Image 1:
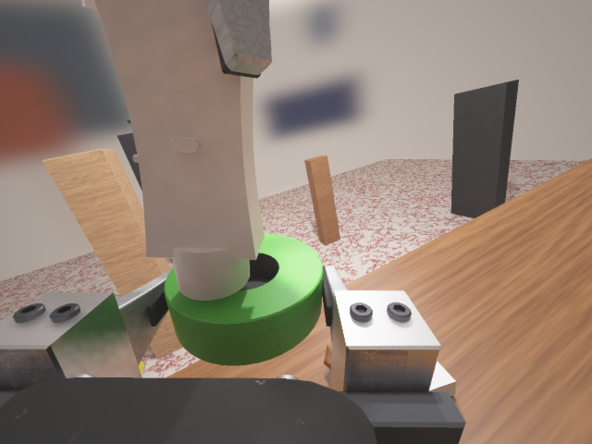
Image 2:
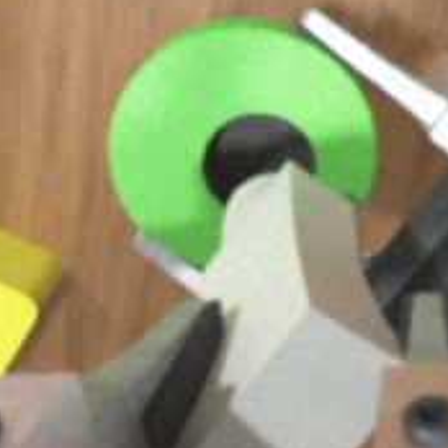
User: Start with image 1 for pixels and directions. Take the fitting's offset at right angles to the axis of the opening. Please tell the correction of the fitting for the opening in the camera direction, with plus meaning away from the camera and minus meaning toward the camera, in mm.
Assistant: +6.4 mm
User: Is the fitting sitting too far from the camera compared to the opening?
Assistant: No
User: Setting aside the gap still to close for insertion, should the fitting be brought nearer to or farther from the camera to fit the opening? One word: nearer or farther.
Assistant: farther
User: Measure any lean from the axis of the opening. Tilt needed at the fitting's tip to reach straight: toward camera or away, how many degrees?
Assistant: Away, 2°
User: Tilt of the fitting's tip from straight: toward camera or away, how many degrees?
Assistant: Toward, 2°
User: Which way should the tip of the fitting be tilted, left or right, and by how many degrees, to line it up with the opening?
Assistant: Right, 3 degrees
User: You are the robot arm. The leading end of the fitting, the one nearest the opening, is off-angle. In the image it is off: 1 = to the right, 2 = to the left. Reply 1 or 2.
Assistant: 2
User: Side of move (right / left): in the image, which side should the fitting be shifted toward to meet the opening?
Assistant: Right
